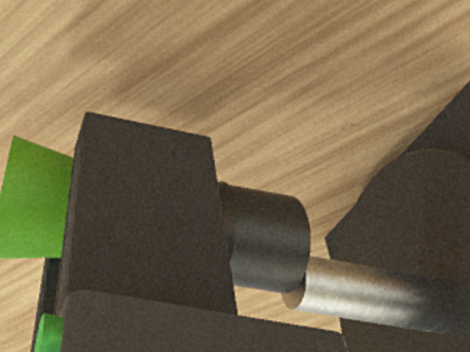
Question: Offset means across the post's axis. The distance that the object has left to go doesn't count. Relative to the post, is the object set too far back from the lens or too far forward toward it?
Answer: Too far back from the lens, 2 mm.
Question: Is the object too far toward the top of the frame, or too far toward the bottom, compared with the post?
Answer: Too far toward the top
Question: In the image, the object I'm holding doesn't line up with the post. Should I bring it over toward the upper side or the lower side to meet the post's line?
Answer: lower
